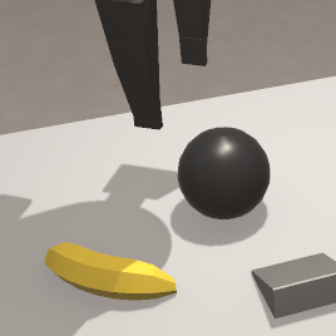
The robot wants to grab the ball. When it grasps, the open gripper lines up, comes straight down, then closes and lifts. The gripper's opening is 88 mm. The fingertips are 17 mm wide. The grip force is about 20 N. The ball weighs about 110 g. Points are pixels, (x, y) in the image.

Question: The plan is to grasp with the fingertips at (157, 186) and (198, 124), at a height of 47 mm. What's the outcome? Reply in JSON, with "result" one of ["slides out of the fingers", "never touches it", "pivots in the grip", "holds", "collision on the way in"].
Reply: {"result": "slides out of the fingers"}
